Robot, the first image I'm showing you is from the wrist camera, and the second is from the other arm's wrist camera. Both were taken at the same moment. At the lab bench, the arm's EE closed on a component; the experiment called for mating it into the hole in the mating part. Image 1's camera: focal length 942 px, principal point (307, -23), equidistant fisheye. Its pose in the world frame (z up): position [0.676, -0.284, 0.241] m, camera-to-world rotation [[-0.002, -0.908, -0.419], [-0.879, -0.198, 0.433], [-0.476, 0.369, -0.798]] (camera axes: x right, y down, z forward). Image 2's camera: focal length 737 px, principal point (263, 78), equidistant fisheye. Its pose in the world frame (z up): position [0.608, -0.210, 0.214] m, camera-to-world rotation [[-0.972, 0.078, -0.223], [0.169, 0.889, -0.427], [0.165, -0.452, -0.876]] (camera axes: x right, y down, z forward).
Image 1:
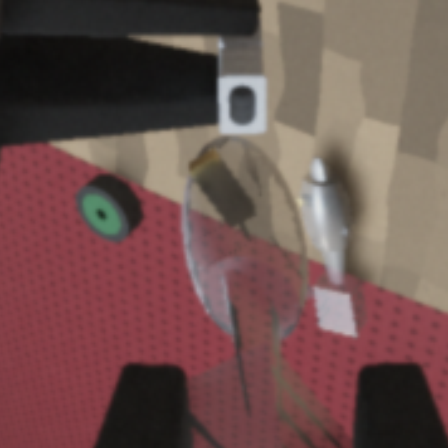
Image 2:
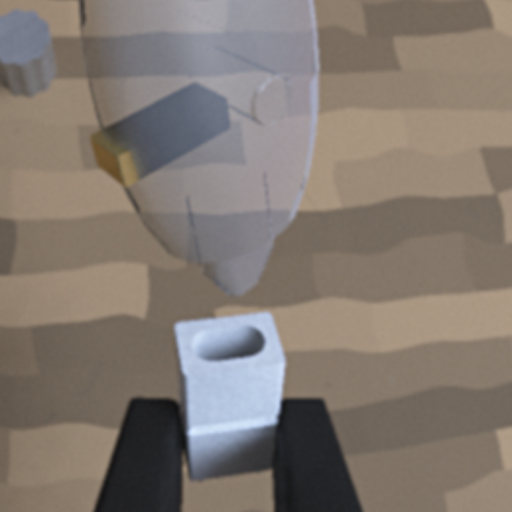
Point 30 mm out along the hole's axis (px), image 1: (246, 232)
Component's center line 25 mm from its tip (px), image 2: (204, 40)
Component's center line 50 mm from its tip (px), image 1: (259, 374)
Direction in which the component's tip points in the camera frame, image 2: [0.09, 0.86, 0.50]
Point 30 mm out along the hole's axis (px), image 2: (236, 89)
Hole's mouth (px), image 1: (242, 105)

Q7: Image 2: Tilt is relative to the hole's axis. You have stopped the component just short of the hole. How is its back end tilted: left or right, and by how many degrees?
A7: Left, 8°

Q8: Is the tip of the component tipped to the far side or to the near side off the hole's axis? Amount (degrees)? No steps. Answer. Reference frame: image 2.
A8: 0 deg
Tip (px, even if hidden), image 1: (236, 146)

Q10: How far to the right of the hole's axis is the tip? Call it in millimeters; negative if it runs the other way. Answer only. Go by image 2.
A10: 1.1
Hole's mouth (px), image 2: (228, 343)
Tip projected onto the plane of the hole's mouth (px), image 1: (235, 110)
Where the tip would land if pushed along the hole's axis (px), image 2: (239, 350)
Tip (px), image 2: (242, 285)

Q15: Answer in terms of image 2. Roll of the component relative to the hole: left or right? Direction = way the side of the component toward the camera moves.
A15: Right
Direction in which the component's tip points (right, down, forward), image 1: [-0.11, -0.29, 0.95]
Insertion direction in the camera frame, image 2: [-0.05, 0.86, 0.51]

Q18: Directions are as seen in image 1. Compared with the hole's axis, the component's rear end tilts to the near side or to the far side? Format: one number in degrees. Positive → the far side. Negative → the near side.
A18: -8

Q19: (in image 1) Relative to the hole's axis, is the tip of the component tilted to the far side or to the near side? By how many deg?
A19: Far side, 8 deg

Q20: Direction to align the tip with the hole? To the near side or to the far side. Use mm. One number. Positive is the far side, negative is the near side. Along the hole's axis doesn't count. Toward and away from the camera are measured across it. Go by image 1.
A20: -0.8

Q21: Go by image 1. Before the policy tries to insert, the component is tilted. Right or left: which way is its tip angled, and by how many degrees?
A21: Left, 2 degrees
